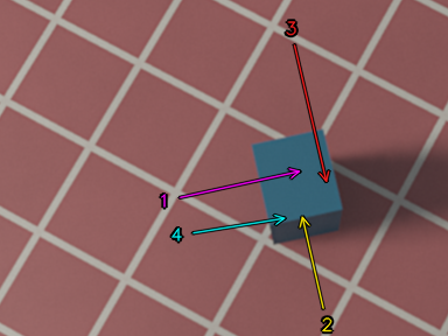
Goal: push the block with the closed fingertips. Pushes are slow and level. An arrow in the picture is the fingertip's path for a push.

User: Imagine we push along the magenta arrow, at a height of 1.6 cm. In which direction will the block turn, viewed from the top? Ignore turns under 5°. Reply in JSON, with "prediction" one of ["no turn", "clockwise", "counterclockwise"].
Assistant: {"prediction": "clockwise"}

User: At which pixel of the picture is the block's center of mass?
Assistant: (297, 189)

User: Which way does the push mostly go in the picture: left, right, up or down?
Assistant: right

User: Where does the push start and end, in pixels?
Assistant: From (179, 197) to (299, 171)
